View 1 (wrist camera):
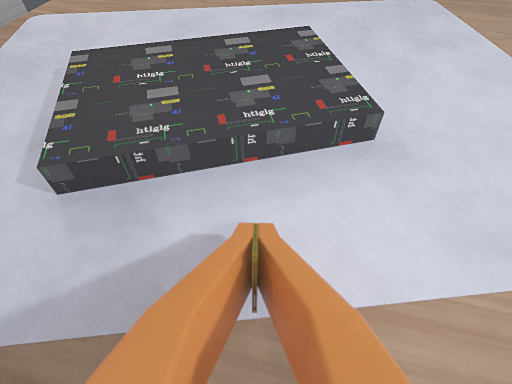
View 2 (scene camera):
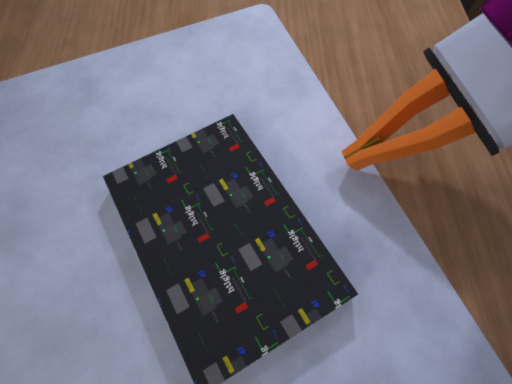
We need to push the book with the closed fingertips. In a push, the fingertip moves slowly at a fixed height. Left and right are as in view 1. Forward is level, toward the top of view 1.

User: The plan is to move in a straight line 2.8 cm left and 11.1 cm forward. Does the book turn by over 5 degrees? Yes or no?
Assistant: No

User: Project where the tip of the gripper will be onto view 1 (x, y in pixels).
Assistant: (216, 109)
